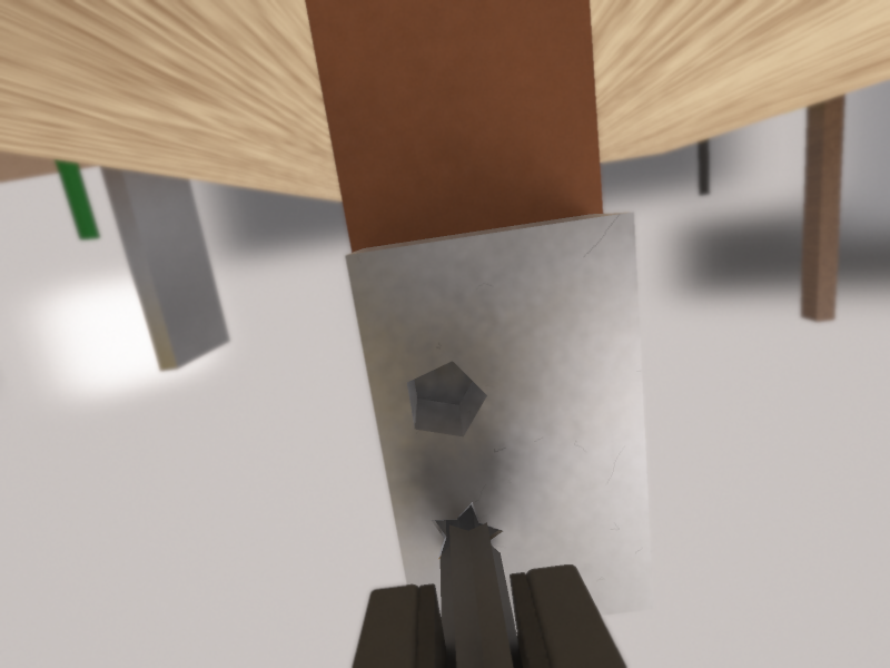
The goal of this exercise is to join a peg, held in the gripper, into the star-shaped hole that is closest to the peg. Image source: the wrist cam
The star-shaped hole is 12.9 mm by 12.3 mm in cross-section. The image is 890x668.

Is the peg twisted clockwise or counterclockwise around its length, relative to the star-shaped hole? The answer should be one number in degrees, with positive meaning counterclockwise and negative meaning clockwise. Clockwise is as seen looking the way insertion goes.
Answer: -22.2
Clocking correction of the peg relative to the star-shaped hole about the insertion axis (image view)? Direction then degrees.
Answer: CCW 22.2 deg
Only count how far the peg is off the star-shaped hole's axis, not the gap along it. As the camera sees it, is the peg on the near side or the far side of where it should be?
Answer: the far side
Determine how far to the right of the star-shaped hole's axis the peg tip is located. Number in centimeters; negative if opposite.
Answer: 0.06
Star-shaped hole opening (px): [465, 535]
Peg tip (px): [469, 546]
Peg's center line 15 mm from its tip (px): [476, 606]
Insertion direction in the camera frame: [0.00, -0.23, 0.97]
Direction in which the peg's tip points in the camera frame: [0.00, -0.23, 0.97]
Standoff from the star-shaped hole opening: 0.13 cm
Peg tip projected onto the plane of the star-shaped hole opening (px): [469, 541]
